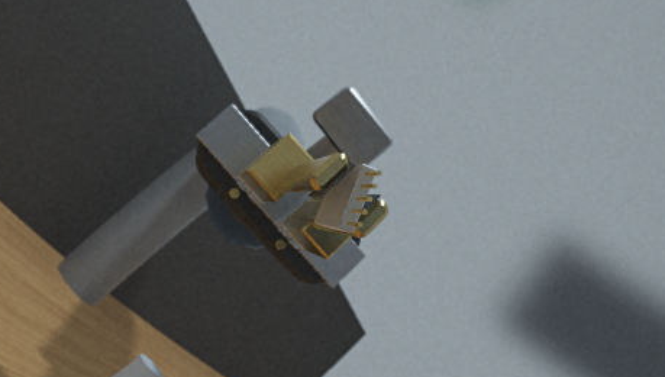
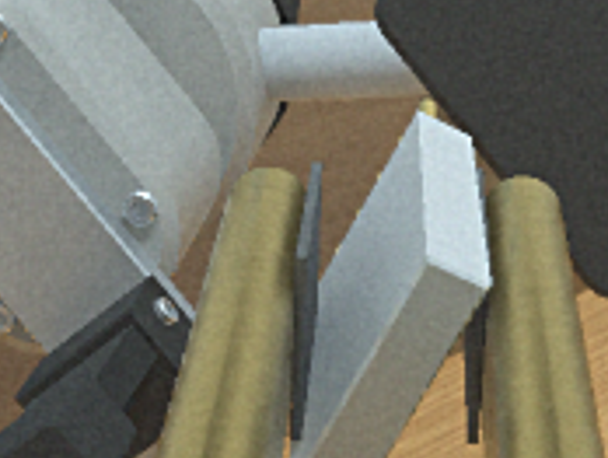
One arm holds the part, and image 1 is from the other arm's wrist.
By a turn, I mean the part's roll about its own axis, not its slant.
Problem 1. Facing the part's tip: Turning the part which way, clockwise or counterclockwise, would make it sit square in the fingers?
clockwise
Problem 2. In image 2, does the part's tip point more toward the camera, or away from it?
away
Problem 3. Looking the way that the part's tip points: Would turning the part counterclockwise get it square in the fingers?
yes
